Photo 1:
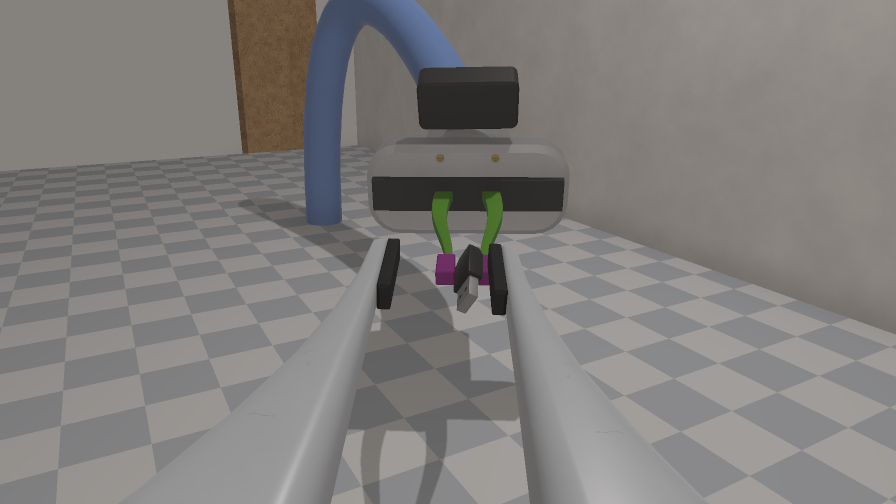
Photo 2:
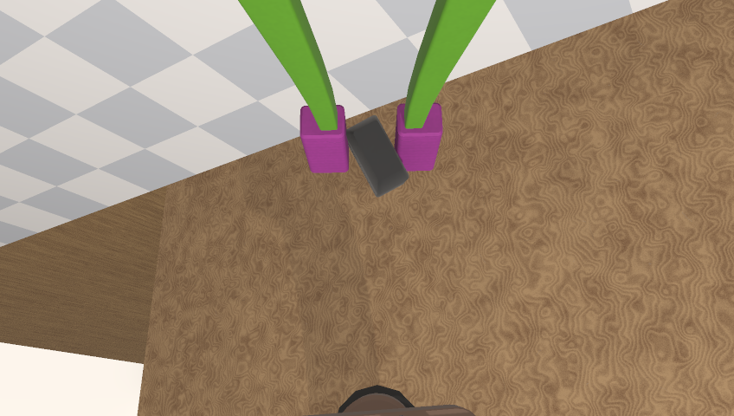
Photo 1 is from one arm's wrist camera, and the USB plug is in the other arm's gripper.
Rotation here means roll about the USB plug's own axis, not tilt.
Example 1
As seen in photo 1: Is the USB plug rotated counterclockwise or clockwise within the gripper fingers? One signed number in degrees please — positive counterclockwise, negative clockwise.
-27
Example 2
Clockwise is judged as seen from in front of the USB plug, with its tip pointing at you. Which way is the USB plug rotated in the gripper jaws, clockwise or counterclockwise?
clockwise
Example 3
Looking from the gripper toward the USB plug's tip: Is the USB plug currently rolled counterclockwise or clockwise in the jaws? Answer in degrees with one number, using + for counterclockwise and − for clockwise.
27
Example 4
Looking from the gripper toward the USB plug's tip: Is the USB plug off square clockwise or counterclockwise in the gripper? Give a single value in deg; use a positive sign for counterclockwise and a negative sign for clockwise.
27
